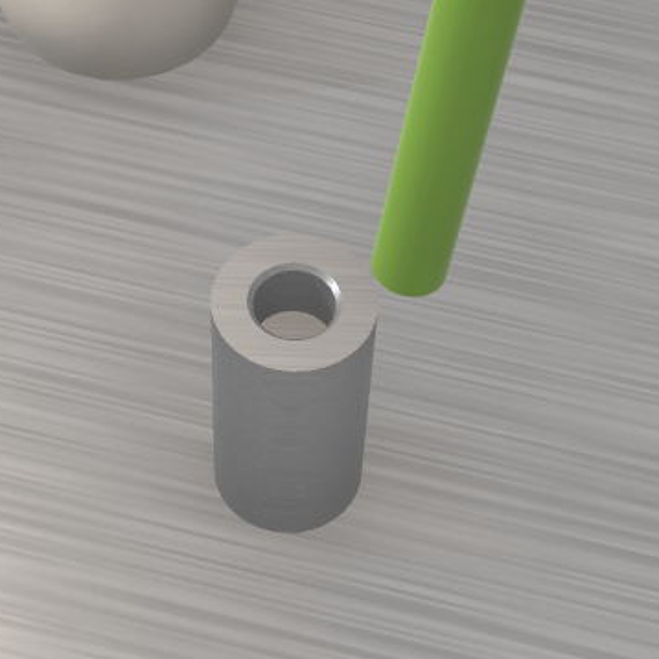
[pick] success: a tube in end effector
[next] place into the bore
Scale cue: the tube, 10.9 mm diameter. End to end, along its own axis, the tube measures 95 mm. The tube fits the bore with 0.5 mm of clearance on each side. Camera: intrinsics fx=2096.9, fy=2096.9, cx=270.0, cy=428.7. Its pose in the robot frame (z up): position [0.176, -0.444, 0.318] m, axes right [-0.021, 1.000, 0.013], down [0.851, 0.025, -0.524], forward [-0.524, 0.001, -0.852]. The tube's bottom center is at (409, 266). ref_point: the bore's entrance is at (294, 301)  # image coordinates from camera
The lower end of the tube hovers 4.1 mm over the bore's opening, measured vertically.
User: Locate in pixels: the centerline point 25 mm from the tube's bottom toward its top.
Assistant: (440, 147)
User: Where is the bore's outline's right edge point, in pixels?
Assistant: (336, 304)
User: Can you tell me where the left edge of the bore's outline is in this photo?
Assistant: (252, 297)
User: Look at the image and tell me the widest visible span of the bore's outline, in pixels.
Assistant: 83
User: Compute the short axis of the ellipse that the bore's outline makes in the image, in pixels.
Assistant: 68
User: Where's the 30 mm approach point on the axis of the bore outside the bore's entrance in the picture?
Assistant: (299, 168)
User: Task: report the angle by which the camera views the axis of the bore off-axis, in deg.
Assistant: 35
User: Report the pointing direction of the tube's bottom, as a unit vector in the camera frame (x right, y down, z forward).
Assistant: [-0.11, 0.56, 0.82]
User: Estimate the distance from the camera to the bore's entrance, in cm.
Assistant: 29.9 cm
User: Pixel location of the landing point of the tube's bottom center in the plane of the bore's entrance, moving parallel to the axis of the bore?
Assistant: (407, 283)
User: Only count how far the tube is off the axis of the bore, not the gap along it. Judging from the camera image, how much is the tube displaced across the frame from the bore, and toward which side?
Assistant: 15.9 mm toward the right
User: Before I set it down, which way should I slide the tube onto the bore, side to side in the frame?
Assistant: Left
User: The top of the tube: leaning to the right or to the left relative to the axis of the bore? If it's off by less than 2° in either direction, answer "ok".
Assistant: right
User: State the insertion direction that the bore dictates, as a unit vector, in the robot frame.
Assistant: [0.00, 0.00, -1.00]
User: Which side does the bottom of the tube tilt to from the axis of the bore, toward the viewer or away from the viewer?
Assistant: toward
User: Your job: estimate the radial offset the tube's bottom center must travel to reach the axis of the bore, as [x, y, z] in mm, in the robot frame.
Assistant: [3.6, -16.1, 0.0]
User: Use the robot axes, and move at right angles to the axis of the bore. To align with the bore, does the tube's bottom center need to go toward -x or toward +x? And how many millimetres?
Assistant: 3.6 mm +x
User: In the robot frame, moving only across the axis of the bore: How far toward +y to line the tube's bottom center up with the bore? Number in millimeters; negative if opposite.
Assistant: -16.1
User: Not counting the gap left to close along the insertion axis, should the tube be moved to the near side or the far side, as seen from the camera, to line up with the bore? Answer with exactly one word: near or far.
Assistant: near
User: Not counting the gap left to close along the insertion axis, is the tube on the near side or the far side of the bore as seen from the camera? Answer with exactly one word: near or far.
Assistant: far
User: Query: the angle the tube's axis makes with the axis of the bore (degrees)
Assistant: 6
